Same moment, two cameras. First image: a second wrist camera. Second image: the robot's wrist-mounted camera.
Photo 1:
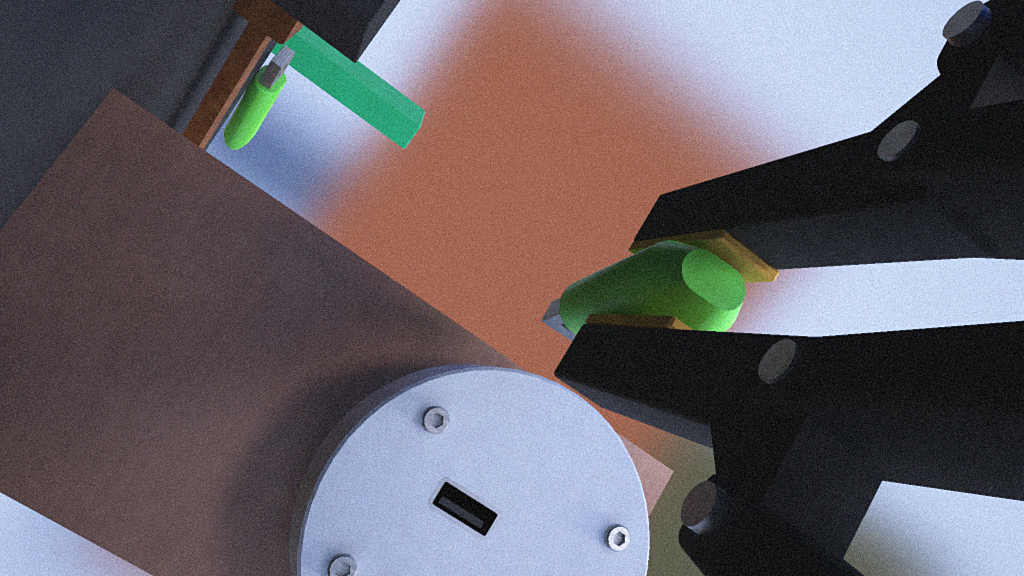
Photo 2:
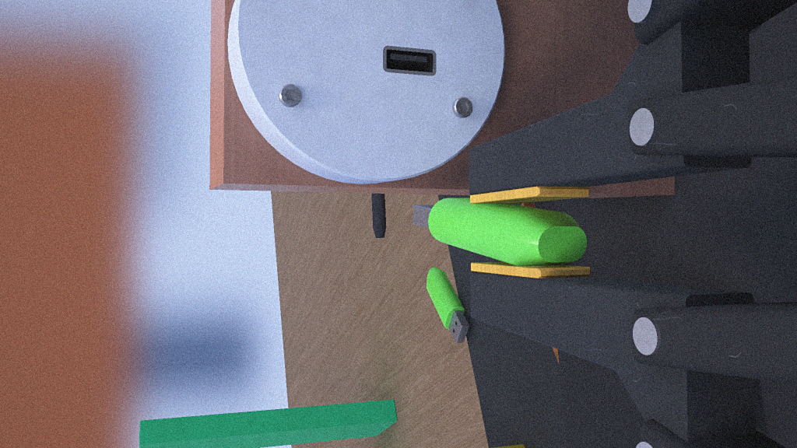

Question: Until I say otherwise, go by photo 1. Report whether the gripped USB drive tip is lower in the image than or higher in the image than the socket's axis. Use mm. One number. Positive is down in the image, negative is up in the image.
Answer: -37.0

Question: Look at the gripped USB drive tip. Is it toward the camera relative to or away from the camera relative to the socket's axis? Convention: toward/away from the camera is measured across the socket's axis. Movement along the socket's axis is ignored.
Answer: Away

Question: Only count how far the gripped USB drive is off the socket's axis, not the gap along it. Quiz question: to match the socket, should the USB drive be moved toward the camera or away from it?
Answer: Toward it

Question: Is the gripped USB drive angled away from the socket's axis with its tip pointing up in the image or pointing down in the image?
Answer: Down

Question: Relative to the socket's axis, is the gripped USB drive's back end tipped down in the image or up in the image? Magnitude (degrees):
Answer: 7° up
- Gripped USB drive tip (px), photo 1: [572, 328]
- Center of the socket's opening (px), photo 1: [465, 508]
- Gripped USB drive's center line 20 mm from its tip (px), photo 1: [619, 312]
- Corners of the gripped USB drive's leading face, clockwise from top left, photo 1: [551, 300], [604, 335], [593, 356], [540, 321]
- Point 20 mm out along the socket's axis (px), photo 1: [498, 531]
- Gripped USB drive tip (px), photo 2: [435, 214]
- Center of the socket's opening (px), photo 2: [409, 61]
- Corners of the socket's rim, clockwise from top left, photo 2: [386, 49], [433, 53], [432, 72], [386, 68]
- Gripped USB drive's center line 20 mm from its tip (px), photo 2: [478, 224]
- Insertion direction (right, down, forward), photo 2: [-0.34, -0.01, 0.94]
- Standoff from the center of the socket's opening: 9.2 mm
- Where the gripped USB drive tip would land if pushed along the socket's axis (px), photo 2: [421, 214]
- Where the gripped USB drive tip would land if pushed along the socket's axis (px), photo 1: [554, 328]

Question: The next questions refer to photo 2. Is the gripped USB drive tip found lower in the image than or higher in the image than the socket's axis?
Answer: Lower
